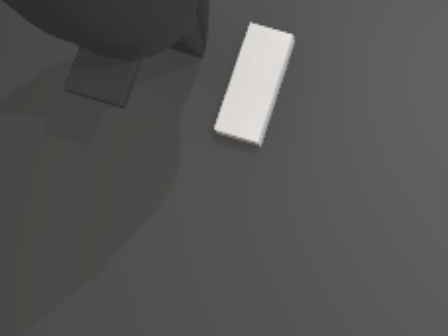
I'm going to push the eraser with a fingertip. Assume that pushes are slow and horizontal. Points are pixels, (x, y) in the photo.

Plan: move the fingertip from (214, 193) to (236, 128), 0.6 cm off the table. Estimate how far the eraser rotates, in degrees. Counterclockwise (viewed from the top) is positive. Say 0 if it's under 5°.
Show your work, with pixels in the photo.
In the photo, it goes mostly up.
The center of mass is at (255, 84).
The push's line passes through the center of mass.
Pushing up, through the center of mass, slides it with almost no turn.
Answer: 0
